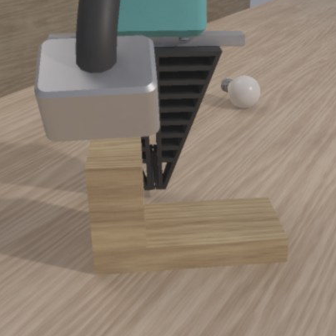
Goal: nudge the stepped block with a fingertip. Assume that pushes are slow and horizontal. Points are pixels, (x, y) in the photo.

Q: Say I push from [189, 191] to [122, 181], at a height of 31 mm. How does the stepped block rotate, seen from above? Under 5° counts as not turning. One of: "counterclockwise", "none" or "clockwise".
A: none
